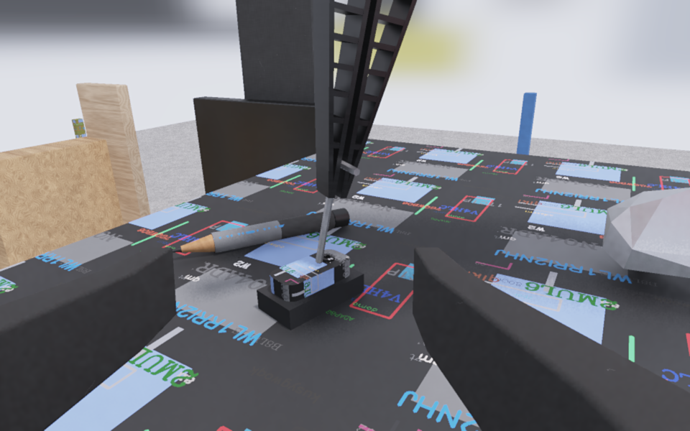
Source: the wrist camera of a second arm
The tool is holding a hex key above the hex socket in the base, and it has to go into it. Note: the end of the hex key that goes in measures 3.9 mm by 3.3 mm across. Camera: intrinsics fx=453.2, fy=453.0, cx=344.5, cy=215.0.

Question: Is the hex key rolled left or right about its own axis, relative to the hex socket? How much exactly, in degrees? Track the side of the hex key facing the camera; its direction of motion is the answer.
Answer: Hard to tell from this view: somewhere between 48 degrees left and 17 degrees right. I'd look again from closer, or from another side.

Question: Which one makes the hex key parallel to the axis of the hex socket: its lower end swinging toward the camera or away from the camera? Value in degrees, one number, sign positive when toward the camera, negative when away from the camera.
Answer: -2

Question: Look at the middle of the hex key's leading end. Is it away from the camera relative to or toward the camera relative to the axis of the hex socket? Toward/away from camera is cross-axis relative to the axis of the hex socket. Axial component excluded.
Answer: toward

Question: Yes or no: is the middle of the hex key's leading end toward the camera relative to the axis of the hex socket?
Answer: yes

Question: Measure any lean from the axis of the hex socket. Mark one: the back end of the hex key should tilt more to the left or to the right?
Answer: left

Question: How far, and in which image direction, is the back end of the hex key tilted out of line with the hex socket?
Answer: 11° to the right
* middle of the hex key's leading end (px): [318, 262]
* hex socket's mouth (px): [327, 256]
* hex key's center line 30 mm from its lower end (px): [327, 210]
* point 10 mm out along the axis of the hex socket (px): [326, 240]
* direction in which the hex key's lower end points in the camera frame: [-0.17, 0.93, 0.31]
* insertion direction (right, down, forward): [0.02, 0.93, 0.36]

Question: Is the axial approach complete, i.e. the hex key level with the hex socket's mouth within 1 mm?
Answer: yes
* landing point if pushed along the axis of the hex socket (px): [318, 263]
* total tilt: 11 degrees
